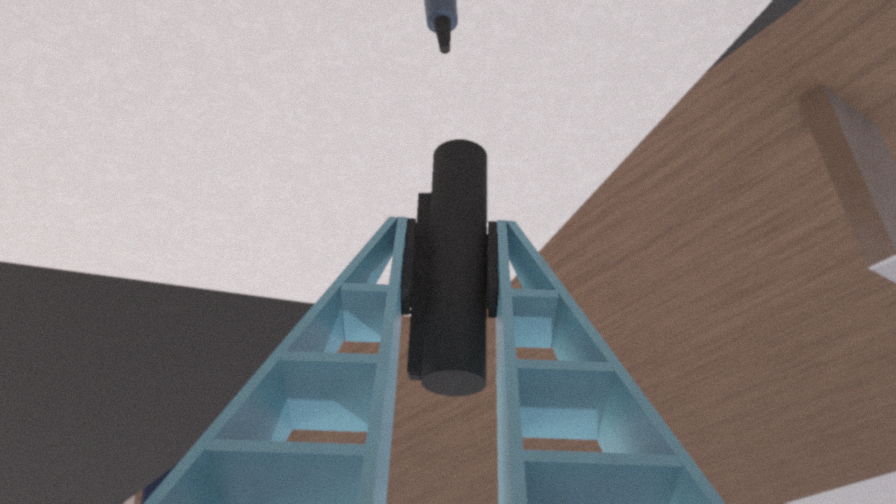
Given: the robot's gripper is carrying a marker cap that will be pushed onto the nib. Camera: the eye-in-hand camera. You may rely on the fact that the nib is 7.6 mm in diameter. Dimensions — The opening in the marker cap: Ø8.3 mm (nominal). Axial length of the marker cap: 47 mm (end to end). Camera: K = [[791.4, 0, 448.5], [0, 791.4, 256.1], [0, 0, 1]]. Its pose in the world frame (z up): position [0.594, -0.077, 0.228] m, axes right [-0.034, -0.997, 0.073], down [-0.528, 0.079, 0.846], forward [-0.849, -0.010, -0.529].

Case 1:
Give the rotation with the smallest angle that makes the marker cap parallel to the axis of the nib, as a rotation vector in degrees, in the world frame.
[6, 0, 0]
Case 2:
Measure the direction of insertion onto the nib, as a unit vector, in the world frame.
[0.00, 0.00, -1.00]
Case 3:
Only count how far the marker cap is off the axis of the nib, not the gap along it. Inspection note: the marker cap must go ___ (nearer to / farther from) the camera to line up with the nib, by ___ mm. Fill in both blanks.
Nearer to, 2.0 mm
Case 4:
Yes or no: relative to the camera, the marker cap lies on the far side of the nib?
Yes
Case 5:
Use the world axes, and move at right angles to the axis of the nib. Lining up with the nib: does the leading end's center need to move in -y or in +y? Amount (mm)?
1.0 mm +y
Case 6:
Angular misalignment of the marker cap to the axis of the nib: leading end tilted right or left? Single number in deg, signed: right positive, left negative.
6
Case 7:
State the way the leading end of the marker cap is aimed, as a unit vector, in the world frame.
[-0.01, -0.10, -0.99]
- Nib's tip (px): (445, 49)
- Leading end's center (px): (460, 155)
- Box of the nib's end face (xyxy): [439, 45, 450, 54]
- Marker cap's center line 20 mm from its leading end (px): (457, 242)
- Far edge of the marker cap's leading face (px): (461, 172)
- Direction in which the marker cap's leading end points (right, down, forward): [0.03, -0.85, 0.53]
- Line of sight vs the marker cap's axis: 50°
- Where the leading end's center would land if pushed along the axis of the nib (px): (450, 56)
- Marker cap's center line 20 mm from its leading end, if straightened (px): (469, 242)
